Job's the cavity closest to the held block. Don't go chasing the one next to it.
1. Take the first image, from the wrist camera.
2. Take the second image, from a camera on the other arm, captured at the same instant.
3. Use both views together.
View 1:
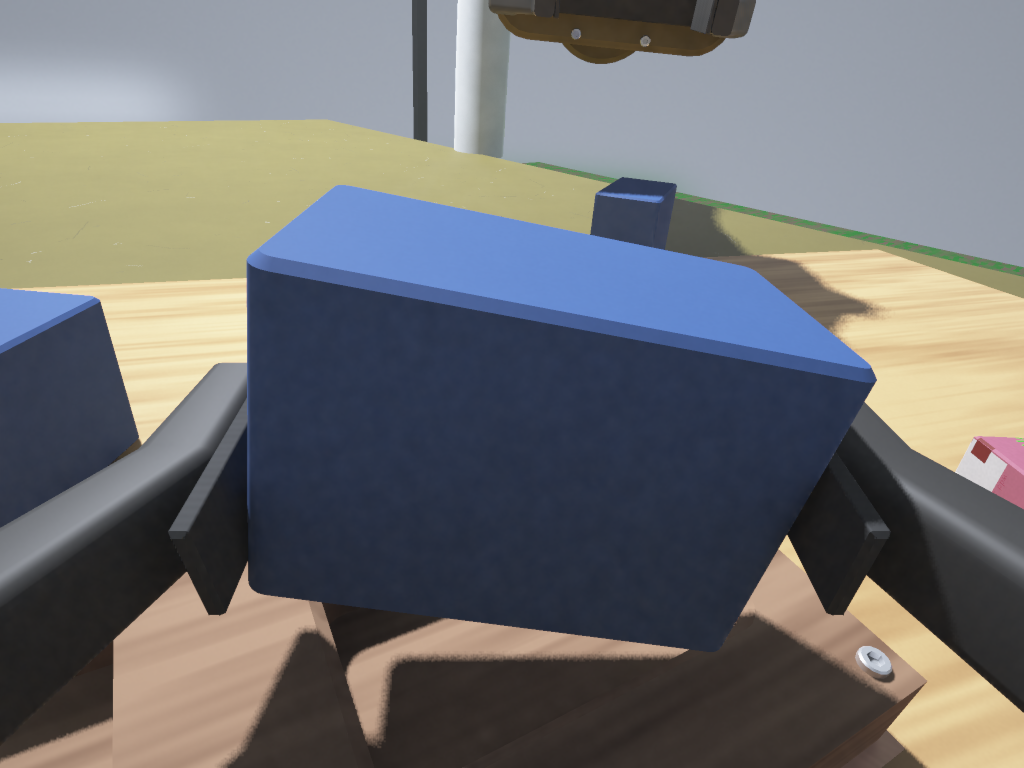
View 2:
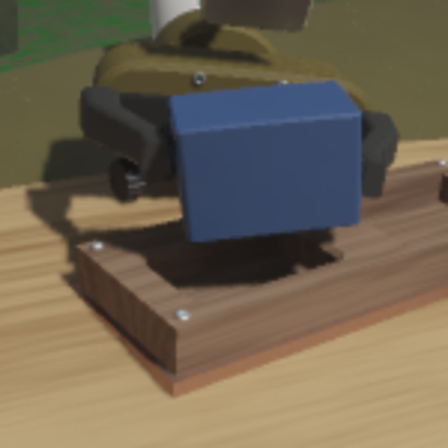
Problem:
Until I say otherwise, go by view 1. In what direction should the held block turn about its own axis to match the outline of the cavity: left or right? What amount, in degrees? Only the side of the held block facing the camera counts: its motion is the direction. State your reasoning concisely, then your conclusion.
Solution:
Across its leading end, its midline runs from (292, 503) to (681, 560)
Matched to the cavity, that would run from (287, 582) to (640, 498)
So it's rolled about 28° left
So: Right, 28°

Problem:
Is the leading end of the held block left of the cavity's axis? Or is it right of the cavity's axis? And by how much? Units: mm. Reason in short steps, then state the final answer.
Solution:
Leading end at (493, 533), cavity at (535, 590)
Gap along the axis ≈ 15.4 mm
Pushed straight in, it lands at (485, 601)
Its miss has a component of 47.2 px left
Scale that way ≈ 6.25 px/mm
Offset = 47.2 / 6.25 = 7.6 mm
So: Left, 7.6 mm

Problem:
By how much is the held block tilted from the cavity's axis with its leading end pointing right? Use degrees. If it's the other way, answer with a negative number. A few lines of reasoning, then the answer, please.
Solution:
Leading end at (493, 533)
30 mm back along its center line: (542, 348)
If it were straight, that would be at (515, 352)
The difference has a component of 25.2 px right
At about 8.45 px/mm, that's 25.2 / 8.45 = 3.0 mm
Its rear end leans asin(3.0 / 30) = 6° that way, so its leading end points left
So: -6

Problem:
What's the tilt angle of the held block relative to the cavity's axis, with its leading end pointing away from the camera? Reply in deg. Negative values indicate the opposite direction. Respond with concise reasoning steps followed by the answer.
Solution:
Leading end at (493, 533)
30 mm back along its center line: (542, 348)
If it were straight, that would be at (515, 352)
The difference has a component of 9.5 px farther from the camera
At about 4.1 px/mm, that's 9.5 / 4.1 = 2.3 mm
Its rear end leans asin(2.3 / 30) = 4° that way, so its leading end points closer to the camera
So: -4

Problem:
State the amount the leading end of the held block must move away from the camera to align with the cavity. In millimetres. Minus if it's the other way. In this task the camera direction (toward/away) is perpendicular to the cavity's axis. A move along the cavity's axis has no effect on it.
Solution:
3.8

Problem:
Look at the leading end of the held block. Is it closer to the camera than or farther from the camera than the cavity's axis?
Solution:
Closer
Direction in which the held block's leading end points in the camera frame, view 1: [-0.20, 0.86, 0.47]
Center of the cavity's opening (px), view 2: (243, 255)
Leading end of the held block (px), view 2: (267, 212)
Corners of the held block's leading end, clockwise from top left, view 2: (182, 201), (336, 185), (358, 225), (189, 243)
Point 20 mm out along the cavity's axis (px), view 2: (246, 203)
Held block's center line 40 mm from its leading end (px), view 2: (261, 105)
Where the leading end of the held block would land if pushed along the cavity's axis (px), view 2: (264, 252)
